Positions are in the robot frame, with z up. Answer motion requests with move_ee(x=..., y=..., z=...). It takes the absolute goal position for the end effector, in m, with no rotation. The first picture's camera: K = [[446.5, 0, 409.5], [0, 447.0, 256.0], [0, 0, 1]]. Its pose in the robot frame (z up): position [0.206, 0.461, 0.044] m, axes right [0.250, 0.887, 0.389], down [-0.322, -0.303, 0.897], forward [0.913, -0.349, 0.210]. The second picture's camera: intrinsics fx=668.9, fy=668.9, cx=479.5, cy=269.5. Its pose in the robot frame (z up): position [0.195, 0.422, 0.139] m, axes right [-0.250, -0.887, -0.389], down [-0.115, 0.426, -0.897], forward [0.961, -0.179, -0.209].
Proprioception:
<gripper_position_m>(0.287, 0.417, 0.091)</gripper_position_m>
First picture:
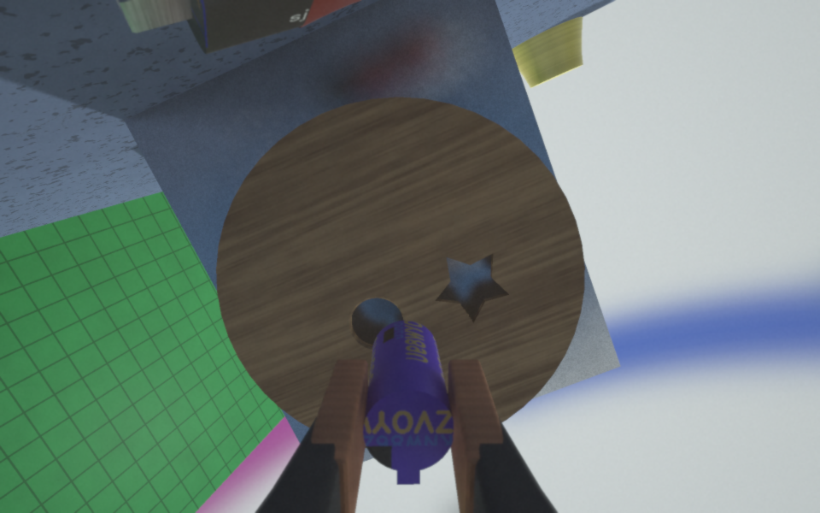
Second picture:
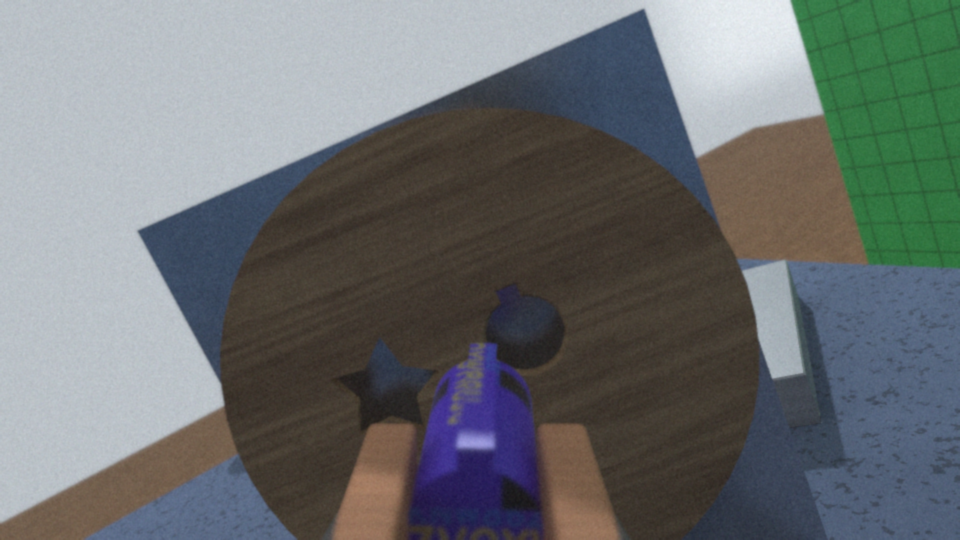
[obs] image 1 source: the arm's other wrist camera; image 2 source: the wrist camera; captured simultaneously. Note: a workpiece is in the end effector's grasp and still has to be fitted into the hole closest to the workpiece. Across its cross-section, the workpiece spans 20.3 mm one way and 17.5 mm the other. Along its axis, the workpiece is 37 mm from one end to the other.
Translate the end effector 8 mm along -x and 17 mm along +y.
move_ee(x=0.279, y=0.434, z=0.091)
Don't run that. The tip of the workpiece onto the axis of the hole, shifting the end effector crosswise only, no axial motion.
move_ee(x=0.284, y=0.407, z=0.090)
